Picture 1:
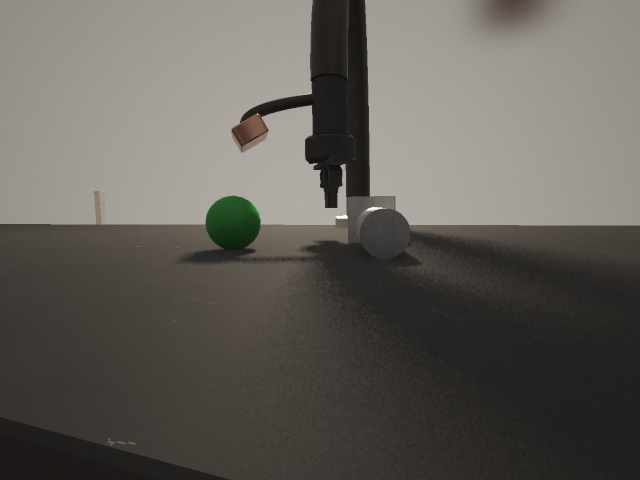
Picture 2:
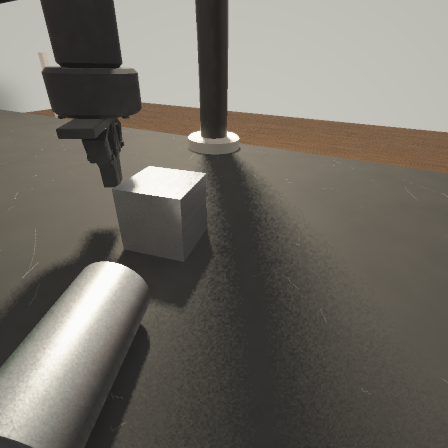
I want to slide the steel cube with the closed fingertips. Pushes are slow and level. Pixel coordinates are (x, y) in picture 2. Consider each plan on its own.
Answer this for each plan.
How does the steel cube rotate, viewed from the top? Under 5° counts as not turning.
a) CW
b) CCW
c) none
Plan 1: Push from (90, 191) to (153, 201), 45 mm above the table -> b
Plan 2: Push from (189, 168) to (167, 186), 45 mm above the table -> c
